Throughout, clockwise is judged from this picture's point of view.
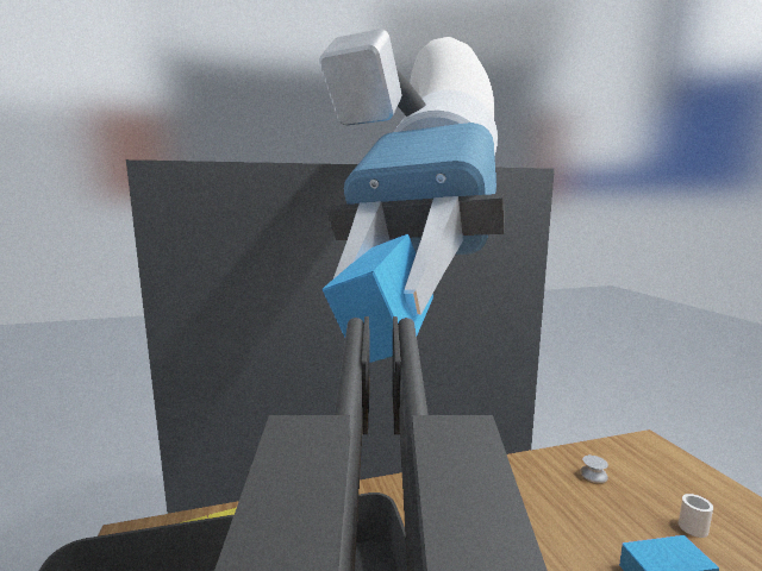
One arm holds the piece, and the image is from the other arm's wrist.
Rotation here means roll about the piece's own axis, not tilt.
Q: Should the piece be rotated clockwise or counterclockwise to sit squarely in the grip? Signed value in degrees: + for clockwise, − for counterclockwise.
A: 17
